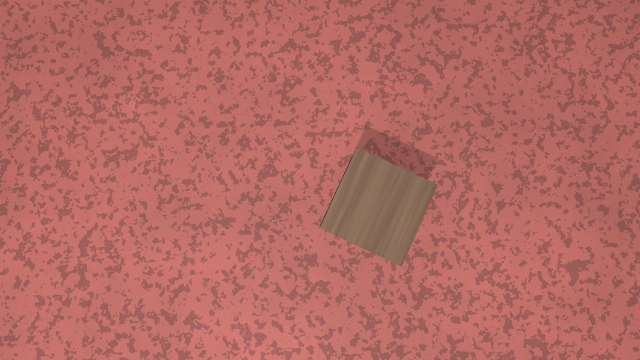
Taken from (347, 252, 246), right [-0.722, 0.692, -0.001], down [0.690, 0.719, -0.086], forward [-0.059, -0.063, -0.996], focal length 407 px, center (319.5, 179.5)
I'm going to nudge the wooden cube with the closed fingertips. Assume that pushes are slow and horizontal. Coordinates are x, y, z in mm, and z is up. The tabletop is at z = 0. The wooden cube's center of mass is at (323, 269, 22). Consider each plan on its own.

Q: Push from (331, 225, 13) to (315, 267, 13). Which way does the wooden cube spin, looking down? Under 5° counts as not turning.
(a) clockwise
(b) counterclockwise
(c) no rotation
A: a

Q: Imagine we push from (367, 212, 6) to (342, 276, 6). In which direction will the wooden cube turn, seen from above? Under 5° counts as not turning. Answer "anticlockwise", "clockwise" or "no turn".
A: anticlockwise

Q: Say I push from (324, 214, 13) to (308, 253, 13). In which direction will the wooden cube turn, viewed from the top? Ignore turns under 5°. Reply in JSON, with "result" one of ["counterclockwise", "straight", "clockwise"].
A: {"result": "clockwise"}

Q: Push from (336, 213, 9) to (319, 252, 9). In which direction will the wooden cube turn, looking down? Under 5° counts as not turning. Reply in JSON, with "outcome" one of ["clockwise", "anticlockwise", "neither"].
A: {"outcome": "clockwise"}

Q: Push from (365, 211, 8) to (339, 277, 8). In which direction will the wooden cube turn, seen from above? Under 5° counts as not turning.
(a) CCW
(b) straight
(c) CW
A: a

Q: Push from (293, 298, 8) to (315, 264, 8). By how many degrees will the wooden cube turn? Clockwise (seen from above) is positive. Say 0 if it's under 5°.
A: -38

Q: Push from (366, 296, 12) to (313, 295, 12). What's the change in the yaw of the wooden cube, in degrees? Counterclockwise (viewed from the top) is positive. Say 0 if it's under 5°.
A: 48

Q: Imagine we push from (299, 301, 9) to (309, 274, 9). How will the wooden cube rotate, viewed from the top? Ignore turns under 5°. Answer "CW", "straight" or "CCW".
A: CCW
